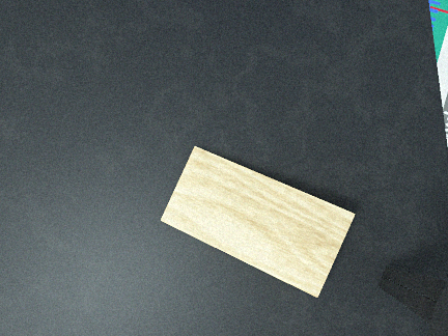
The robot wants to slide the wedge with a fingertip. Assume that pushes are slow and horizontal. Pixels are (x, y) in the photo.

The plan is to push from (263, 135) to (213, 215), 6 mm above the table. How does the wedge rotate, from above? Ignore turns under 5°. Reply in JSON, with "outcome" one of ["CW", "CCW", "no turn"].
{"outcome": "CCW"}
